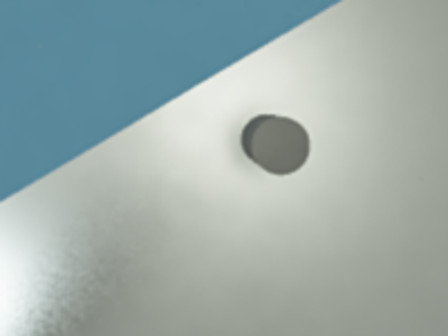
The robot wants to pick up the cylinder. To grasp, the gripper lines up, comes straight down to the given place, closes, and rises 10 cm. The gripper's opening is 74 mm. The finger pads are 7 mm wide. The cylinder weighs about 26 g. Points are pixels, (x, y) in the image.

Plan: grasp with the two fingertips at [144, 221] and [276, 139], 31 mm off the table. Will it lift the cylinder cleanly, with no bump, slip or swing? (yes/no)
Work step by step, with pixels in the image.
Way in: a finger hits the cylinder at [281, 134].
Answer: no
